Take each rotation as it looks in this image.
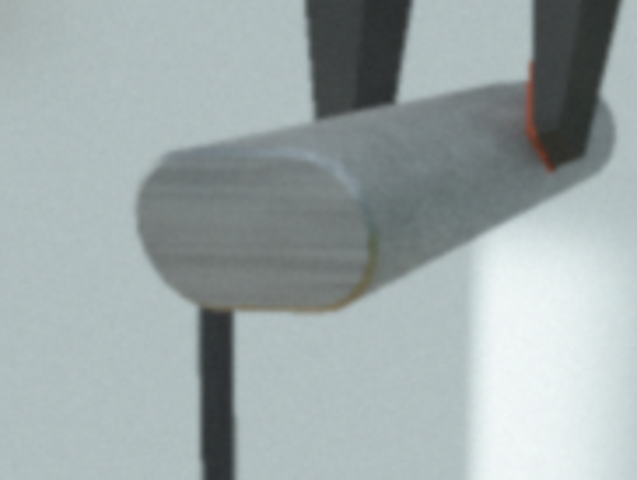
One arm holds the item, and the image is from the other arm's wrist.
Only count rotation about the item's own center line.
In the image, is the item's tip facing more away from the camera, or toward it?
Toward
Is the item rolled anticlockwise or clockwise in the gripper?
Clockwise
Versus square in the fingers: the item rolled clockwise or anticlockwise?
Clockwise
